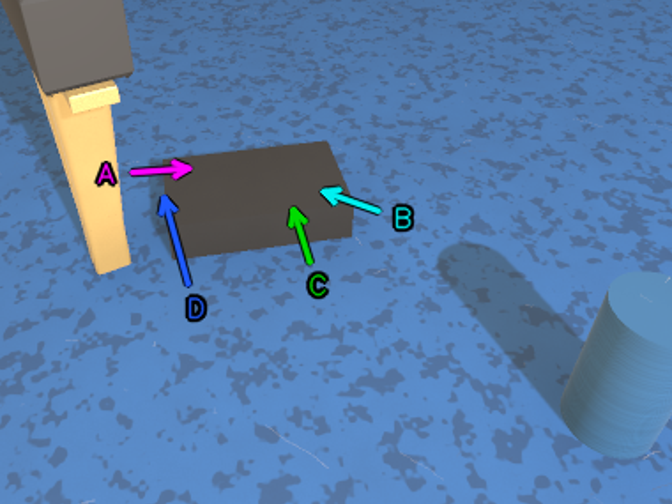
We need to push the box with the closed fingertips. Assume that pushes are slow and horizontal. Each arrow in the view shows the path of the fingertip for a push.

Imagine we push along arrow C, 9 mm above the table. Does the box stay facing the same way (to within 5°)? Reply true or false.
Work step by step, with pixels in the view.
The push goes from (310, 262) to (293, 210).
In the view, it goes mostly up.
The center of mass is at (254, 196).
The push's line passes right of the center of mass.
Pushing up, right of the center of mass, turns it counterclockwise.
Answer: false
